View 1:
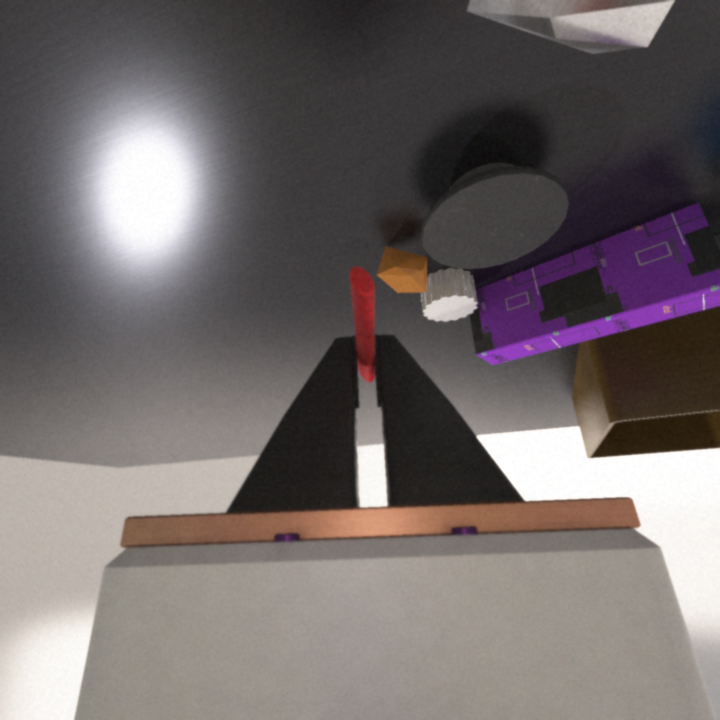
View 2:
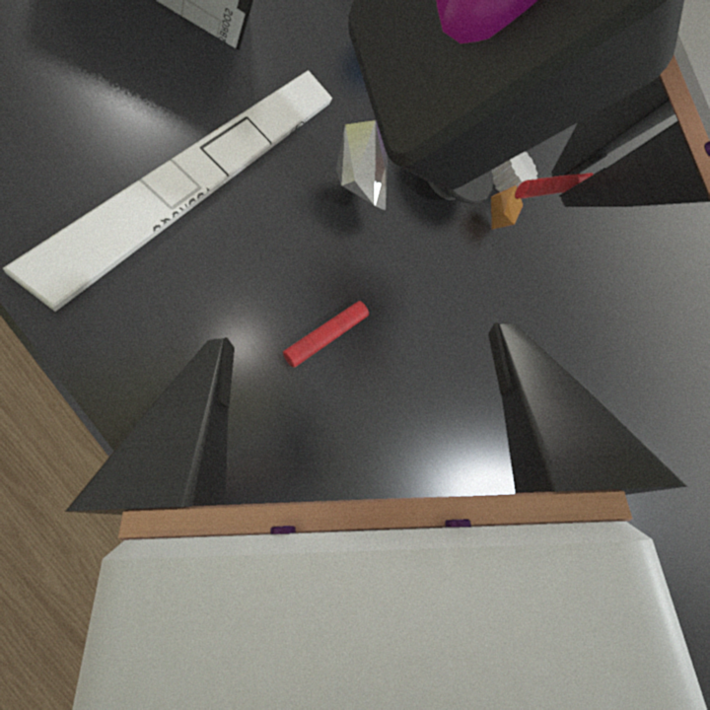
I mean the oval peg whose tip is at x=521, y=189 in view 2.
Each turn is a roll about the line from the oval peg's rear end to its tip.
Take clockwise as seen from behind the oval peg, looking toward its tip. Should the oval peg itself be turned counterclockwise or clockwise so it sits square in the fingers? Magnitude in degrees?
Counterclockwise, 21°
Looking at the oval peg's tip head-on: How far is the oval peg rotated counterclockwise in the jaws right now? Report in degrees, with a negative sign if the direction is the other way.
21
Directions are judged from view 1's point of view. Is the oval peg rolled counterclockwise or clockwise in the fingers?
Counterclockwise
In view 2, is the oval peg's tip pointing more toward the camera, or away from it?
Toward
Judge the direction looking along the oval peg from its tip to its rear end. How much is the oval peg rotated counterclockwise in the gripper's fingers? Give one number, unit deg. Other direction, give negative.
21
